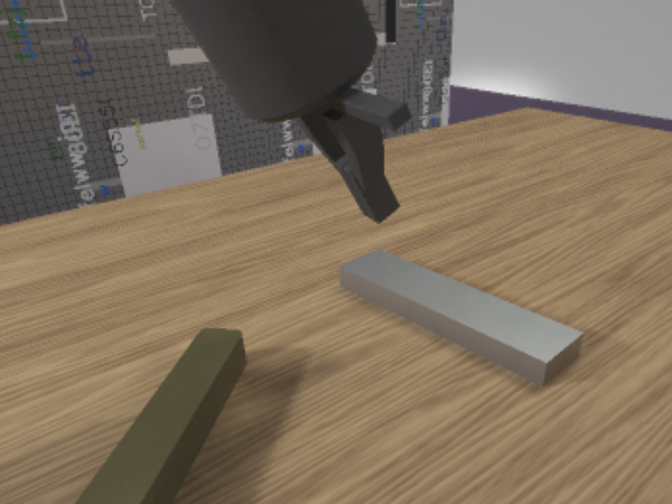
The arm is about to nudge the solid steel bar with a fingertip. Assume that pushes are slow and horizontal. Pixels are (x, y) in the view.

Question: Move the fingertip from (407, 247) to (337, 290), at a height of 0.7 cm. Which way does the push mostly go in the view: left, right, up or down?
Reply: left

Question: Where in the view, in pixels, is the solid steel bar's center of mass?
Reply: (447, 306)

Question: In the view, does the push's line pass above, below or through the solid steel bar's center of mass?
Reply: Above it

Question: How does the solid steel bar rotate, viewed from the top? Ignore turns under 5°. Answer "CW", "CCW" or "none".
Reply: CCW
